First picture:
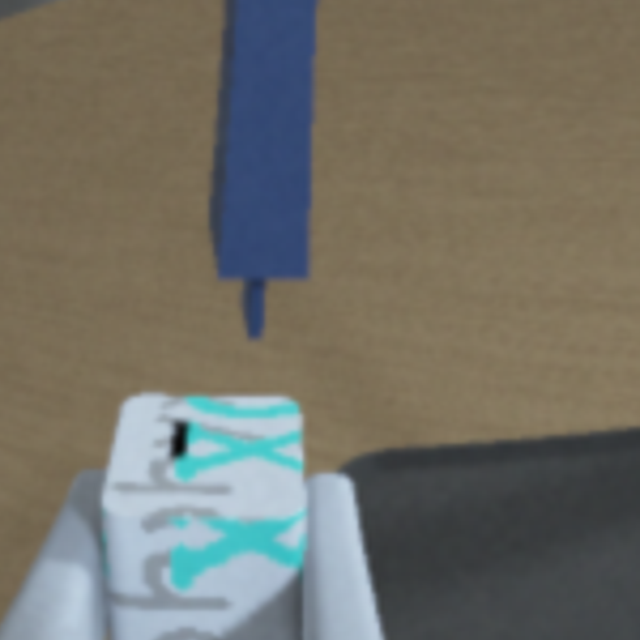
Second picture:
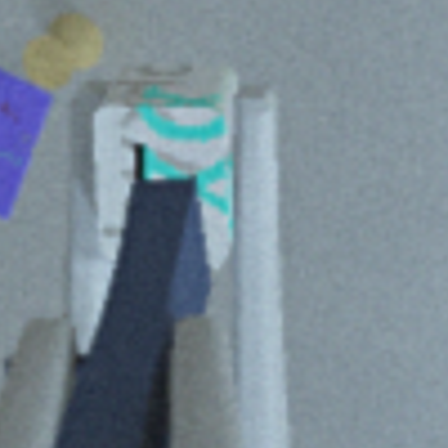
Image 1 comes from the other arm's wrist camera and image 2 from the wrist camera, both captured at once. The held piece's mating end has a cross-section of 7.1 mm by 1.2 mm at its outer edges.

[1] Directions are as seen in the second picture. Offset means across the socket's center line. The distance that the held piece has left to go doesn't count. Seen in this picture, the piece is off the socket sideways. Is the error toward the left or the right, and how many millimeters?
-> Toward the right, 5.7 mm
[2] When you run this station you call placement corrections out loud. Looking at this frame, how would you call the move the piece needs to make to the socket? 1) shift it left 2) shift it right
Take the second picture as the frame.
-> 1
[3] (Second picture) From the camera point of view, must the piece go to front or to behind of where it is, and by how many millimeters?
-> To behind, 2.5 mm
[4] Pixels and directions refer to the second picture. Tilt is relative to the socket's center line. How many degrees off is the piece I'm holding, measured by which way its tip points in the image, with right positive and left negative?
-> -3°
